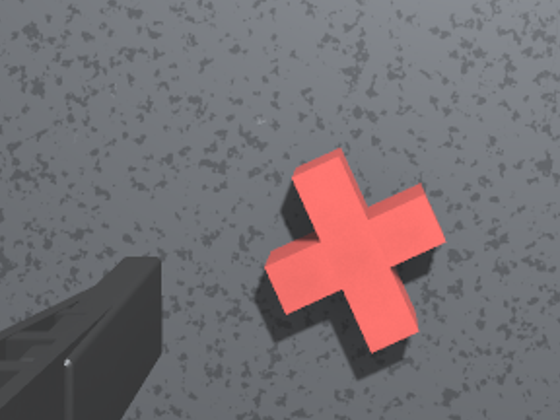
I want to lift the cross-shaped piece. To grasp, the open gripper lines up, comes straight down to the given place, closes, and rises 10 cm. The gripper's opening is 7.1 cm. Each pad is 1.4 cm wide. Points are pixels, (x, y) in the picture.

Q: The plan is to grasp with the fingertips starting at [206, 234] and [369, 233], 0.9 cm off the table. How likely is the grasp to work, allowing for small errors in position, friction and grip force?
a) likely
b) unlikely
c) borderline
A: b
